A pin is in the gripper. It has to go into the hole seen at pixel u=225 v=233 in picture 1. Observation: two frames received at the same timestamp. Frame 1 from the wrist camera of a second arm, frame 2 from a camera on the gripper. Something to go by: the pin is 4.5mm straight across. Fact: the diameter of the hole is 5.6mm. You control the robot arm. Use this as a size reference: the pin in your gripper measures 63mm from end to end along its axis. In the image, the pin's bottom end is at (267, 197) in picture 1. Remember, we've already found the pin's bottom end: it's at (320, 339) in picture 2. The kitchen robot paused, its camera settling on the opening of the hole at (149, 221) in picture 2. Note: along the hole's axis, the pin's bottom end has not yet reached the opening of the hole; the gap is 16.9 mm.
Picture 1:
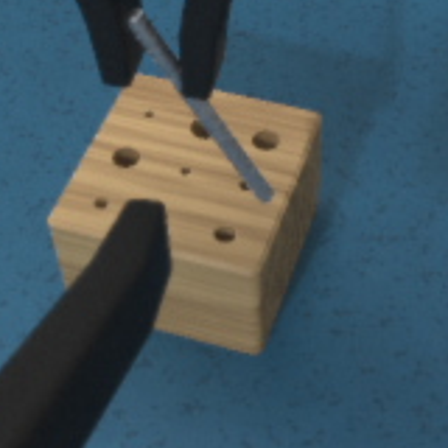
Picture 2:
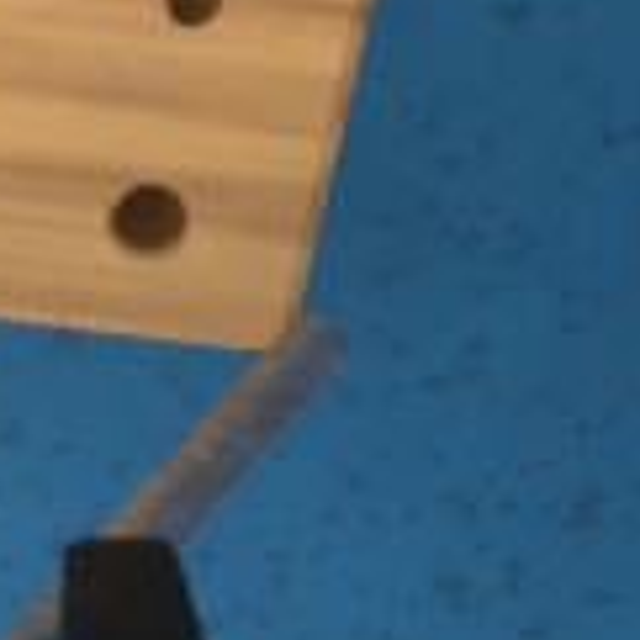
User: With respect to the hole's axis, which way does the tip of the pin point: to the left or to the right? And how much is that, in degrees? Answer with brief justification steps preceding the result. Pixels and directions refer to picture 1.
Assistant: Tip at (267, 197)
50 mm back along its center line: (163, 56)
If it were straight, that would be at (264, 46)
The difference has a component of 102.7 px to the left
At about 4.57 px/mm, that's 102.7 / 4.57 = 22.5 mm
Its tail end leans asin(22.5 / 50) = 27° that way, so its tip points to the right
Answer: 27 deg right

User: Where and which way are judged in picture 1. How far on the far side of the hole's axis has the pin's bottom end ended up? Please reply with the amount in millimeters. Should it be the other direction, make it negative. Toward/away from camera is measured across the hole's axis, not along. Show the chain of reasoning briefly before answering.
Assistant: Picture 1: tip at (267, 197), hole at (225, 233)
Picture 2: tip at (320, 339), hole at (149, 221)
Let g be the gap along the axis, d the offset away from picture 1's camera, and s the offset to the right in picture 1
s ≈ 11.2 mm
In picture 1 it looks 8.3 mm out along the axis: 0.63 g + 0.78 d - 0.02 s = 8.3
In picture 2 it looks 9.0 mm out along the axis: 0.47 g - 0.87 d - 0.12 s = 9.0
Solving: g = 16.9 mm, d = -2.7 mm
Answer: -2.7

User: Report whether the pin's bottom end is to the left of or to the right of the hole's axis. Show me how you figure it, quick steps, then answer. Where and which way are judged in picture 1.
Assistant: Tip at (267, 197), hole at (225, 233)
Gap along the axis ≈ 16.9 mm
Pushed straight in, it lands at (267, 239)
Its miss has a component of 42.3 px to the right
Scale that way ≈ 3.78 px/mm
Offset = 42.3 / 3.78 = 11.2 mm
Answer: Right

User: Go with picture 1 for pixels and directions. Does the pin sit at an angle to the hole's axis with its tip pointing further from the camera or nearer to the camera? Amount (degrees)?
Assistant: 5 deg nearer
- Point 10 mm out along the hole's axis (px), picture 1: (223, 208)
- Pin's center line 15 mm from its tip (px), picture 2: (228, 441)
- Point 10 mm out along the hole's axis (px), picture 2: (151, 286)
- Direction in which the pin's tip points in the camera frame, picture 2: [0.56, -0.51, 0.65]
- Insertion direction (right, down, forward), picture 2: [0.13, -0.57, 0.81]
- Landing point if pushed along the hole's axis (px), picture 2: (305, 225)

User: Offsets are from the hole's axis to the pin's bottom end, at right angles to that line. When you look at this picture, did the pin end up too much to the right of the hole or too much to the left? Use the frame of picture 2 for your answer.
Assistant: right

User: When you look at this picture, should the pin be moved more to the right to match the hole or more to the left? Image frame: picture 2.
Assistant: left
